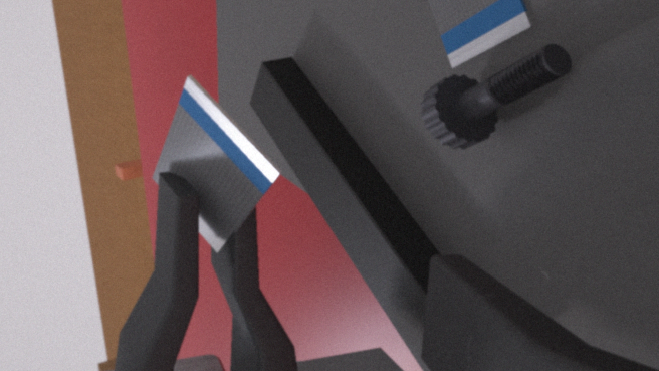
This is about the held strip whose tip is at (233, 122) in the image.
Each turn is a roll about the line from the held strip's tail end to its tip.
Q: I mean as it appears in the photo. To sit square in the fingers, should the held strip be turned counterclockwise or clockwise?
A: Clockwise

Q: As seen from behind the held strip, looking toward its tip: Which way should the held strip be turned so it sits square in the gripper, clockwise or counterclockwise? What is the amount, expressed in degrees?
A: 29° counterclockwise

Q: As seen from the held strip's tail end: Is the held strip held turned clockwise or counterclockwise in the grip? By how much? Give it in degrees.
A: 29° clockwise
